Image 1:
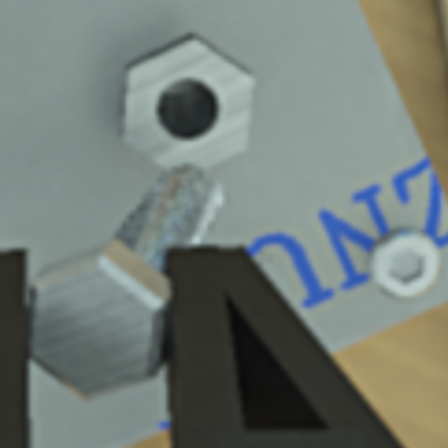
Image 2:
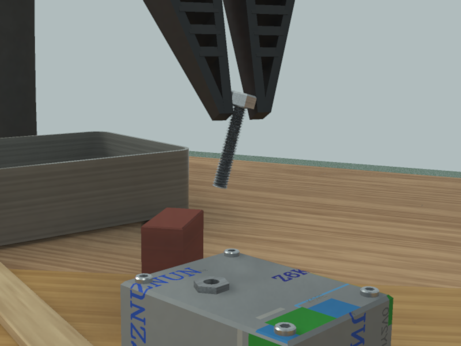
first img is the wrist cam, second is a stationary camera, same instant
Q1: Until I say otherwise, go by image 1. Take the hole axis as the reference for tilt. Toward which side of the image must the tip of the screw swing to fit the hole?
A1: Left
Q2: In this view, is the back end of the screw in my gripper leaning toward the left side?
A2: Yes
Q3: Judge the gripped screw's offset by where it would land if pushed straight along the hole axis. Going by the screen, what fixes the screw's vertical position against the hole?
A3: Bring it lower
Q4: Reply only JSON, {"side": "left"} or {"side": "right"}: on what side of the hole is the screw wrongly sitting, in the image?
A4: {"side": "left"}
